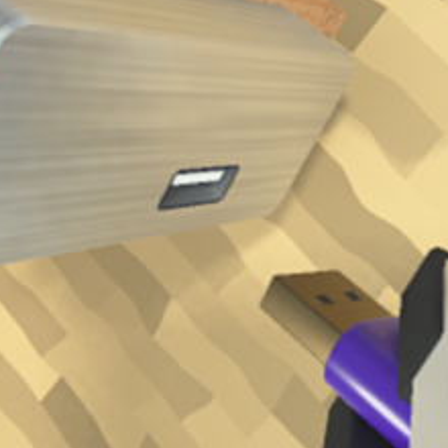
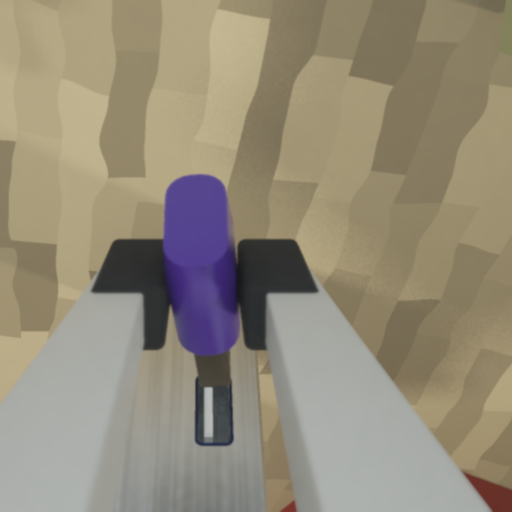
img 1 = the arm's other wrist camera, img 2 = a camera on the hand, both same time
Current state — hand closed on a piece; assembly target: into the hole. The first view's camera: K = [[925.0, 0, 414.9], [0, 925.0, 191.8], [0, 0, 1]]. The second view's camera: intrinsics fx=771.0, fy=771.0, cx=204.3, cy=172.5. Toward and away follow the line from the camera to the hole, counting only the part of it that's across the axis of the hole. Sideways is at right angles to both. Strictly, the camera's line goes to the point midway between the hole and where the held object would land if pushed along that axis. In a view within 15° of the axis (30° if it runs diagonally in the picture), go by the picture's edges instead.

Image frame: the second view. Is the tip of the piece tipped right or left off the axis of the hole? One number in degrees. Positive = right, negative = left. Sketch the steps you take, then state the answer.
Tip at (214, 349)
30 mm back along its center line: (196, 225)
If it were straight, that would be at (216, 192)
The difference has a component of 19.3 px left
At about 8.31 px/mm, that's 19.3 / 8.31 = 2.3 mm
Its rear end leans asin(2.3 / 30) = 4° that way, so its tip points right
=> 4
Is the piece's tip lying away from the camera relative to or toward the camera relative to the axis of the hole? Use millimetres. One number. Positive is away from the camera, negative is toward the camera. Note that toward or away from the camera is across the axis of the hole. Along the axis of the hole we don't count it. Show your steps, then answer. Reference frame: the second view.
The second view: tip at (214, 349), hole at (213, 408)
The first view: tip at (298, 286), hole at (200, 186)
Let g be the gap along the axis, d the offset away from the second view's camera, and s the offset to the right in the second view
s ≈ 0.0 mm
In the second view it looks 8.4 mm out along the axis: 0.57 g + 0.82 d = 8.4
In the first view it looks 16.4 mm out along the axis: 0.89 g + 0.42 d + 0.2 s = 16.4
Solving: g = 20.2 mm, d = -3.8 mm
=> -3.8
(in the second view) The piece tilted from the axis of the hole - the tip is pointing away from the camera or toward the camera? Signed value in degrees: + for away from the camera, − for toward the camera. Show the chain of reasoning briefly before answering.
Tip at (214, 349)
30 mm back along its center line: (196, 225)
If it were straight, that would be at (216, 192)
The difference has a component of 29.6 px toward the camera
At about 5.47 px/mm, that's 29.6 / 5.47 = 5.4 mm
Its rear end leans asin(5.4 / 30) = 10° that way, so its tip points away from the camera
=> 10
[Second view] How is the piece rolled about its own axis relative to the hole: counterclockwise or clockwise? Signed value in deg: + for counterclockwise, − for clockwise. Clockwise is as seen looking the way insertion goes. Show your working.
Across its tip, its midline runs from (199, 349) to (230, 348)
Matched to the hole, that would run from (199, 349) to (230, 348)
So it's rolled about 0°
=> 0
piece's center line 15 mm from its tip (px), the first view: (387, 361)
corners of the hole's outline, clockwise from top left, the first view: (176, 173), (237, 167), (220, 199), (158, 207)
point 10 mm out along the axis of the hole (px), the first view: (255, 232)
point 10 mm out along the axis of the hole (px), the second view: (214, 371)
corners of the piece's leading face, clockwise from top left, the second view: (199, 314), (228, 312), (231, 386), (199, 387)
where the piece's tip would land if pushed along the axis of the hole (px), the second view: (213, 428)
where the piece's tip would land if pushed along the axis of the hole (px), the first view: (181, 188)
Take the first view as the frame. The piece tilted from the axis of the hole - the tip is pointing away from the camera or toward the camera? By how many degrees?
away, 11 degrees
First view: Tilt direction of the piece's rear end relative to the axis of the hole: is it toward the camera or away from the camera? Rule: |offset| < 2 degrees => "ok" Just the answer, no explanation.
toward
